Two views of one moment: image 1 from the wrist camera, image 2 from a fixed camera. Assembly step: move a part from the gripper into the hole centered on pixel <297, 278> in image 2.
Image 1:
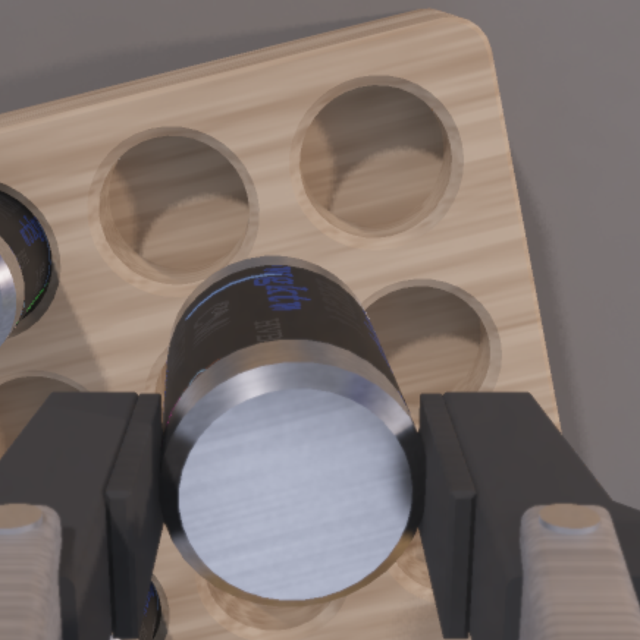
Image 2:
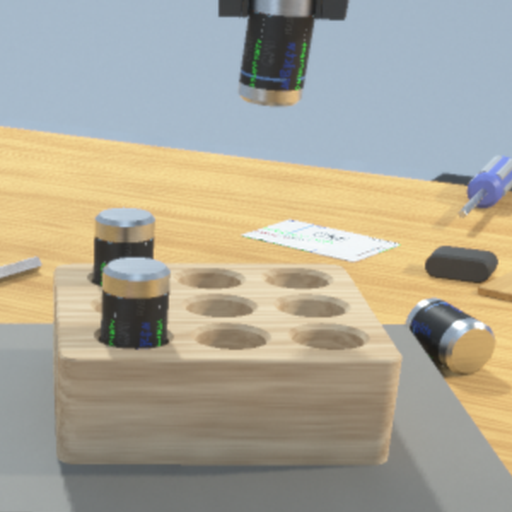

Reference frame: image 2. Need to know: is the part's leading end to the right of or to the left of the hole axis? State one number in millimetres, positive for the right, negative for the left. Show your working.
Leading end at (268,99), hole at (297,278)
Gap along the axis ≈ 79.6 mm
Pushed straight in, it lands at (252,283)
Its miss has a component of 43.7 px to the left
Scale that way ≈ 2.23 px/mm
Offset = 43.7 / 2.23 = 19.6 mm
Answer: -19.6
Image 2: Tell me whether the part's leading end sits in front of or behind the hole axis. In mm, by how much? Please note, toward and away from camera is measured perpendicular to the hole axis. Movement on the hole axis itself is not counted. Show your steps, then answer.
Leading end at (268,99), hole at (297,278)
Gap along the axis ≈ 79.6 mm
Pushed straight in, it lands at (252,283)
Its miss has a component of 7.3 px toward the viewer
Scale that way ≈ 0.65 px/mm
Offset = 7.3 / 0.65 = 11.2 mm
Answer: 11.2 mm in front
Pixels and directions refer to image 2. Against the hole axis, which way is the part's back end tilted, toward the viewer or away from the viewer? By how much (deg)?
2 deg toward
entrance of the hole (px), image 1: (376,164)
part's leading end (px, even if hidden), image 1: (271,351)
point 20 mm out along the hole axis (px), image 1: (383,182)
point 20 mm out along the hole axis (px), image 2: (301,234)
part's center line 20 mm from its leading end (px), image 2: (276,50)
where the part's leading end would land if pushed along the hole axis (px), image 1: (277,229)
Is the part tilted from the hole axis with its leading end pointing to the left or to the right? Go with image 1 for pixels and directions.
left
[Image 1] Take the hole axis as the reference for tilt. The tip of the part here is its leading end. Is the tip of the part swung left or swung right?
It's swung left.
